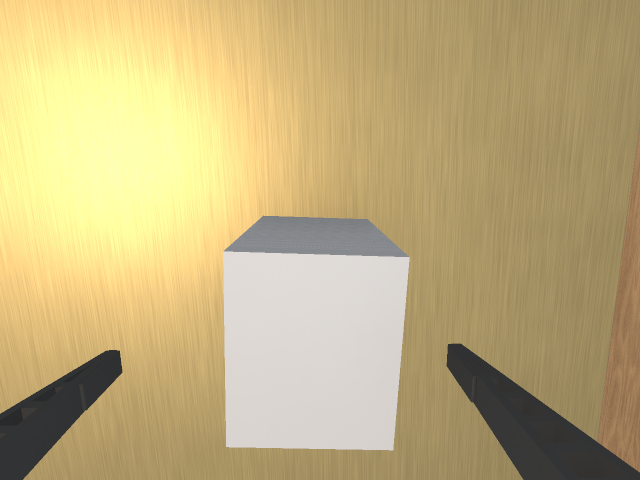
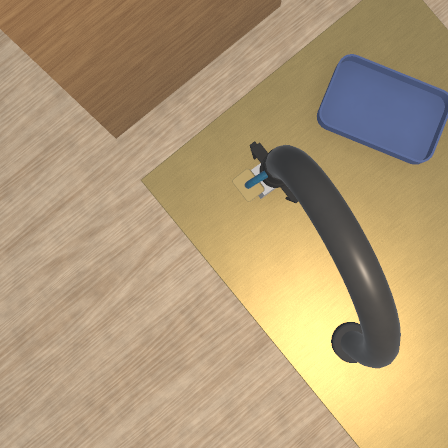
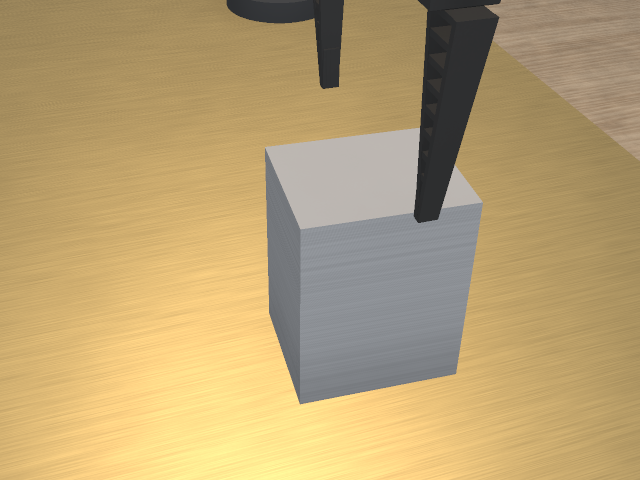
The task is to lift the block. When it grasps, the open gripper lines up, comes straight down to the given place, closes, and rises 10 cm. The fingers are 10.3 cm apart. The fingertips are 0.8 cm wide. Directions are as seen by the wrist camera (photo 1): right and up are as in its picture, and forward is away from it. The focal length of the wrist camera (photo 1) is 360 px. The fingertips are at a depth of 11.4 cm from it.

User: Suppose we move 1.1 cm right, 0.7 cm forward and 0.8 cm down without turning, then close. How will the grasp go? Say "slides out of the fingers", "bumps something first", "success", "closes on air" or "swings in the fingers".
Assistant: closes on air
